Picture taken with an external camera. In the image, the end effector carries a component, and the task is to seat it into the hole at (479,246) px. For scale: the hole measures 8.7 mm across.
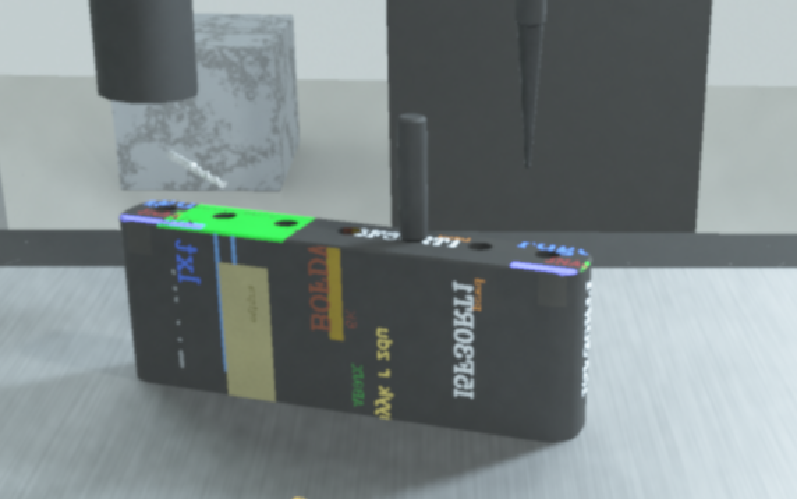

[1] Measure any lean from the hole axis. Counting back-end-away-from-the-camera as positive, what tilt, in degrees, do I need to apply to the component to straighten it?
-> 5 degrees

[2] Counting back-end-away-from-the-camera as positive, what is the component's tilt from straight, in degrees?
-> -5 degrees

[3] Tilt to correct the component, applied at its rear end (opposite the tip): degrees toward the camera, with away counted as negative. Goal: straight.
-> -5°

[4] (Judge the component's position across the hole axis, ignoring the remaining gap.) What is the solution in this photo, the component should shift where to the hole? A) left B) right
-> A
